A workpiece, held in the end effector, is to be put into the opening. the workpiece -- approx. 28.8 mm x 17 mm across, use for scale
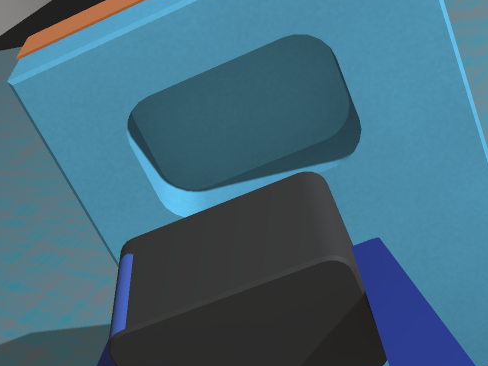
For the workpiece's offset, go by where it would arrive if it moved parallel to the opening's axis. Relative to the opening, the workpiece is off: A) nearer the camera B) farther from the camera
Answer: B
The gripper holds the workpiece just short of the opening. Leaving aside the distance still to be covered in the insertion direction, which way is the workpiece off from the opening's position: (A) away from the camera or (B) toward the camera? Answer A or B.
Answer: A
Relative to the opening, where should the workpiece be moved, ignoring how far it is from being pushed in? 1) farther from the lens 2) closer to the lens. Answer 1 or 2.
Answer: 2
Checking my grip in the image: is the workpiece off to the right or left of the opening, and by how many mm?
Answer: Left, 3 mm
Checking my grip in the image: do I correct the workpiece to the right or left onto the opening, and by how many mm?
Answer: Right, 3 mm
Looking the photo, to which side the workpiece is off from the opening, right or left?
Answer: Left
